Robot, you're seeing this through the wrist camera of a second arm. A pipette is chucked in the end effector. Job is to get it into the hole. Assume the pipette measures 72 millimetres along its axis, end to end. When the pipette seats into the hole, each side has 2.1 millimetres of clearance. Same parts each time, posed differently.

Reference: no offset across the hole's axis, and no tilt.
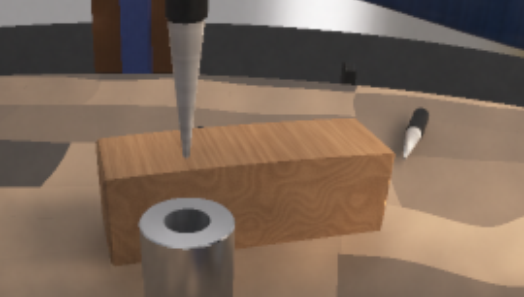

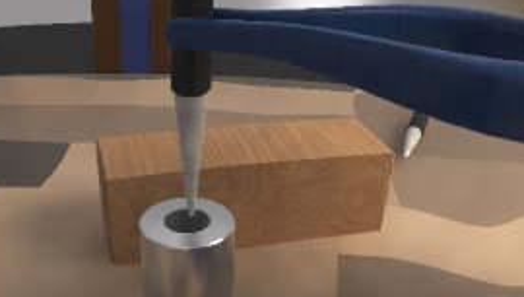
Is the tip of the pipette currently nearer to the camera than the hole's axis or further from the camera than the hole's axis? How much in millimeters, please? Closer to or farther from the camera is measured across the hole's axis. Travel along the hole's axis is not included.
2.4 mm further

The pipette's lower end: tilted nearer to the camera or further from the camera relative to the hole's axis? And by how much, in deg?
0°
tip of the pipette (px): (191, 214)
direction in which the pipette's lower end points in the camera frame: [-0.05, 0.78, 0.62]

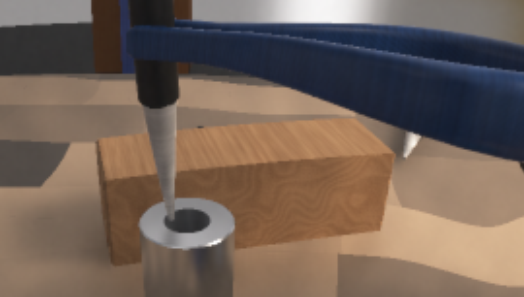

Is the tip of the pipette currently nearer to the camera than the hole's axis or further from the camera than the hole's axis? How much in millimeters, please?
1.0 mm further

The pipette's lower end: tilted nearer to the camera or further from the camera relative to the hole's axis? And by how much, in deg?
6° further
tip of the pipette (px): (171, 218)
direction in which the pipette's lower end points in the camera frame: [0.00, 0.71, 0.70]
